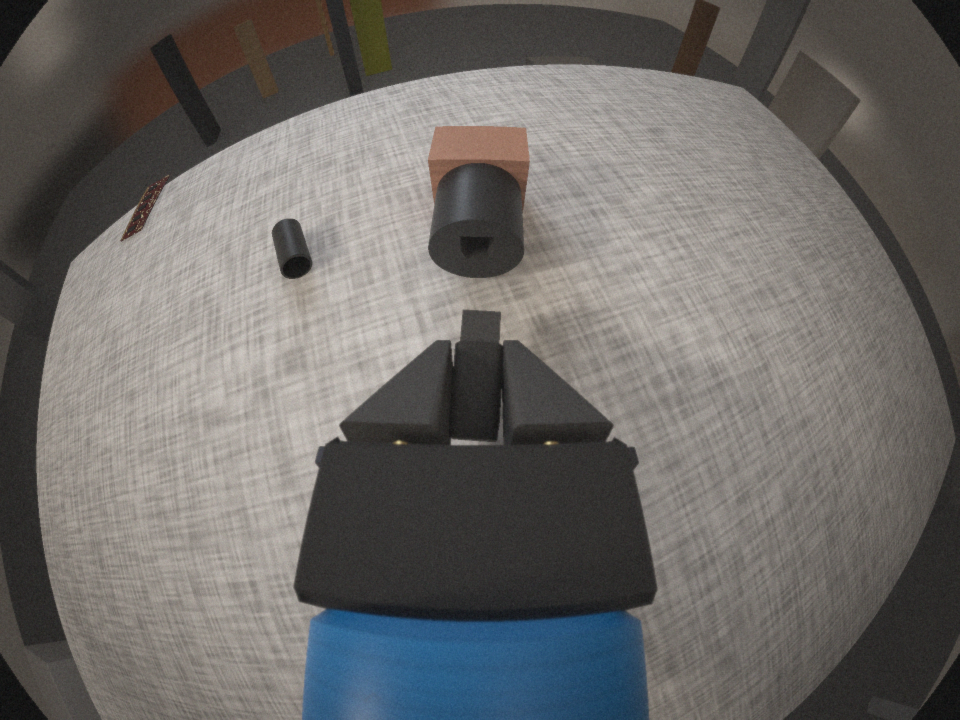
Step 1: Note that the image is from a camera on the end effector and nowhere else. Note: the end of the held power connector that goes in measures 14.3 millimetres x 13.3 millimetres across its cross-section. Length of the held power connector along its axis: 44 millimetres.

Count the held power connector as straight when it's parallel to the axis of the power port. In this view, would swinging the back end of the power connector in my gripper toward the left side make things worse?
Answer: Yes
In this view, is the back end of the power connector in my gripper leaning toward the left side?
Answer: Yes
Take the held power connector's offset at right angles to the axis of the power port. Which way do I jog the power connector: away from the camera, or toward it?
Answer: away
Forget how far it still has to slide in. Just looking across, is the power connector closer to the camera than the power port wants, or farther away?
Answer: closer
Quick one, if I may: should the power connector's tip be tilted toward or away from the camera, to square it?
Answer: Away
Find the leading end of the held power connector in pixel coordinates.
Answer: (481, 318)
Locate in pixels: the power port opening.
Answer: (476, 248)
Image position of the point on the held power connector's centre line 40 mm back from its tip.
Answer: (474, 428)
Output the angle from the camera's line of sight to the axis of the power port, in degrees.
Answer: 51.5°
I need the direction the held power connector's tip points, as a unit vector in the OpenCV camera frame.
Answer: [0.07, -0.96, 0.27]
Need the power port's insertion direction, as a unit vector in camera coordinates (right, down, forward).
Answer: [0.03, -0.94, 0.35]
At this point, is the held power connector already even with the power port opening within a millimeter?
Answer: No
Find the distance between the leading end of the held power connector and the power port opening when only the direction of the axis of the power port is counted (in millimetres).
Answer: 33 mm
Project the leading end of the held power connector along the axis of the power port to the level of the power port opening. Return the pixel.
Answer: (484, 246)
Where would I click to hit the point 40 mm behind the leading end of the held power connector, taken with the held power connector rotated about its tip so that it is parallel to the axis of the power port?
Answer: (478, 427)
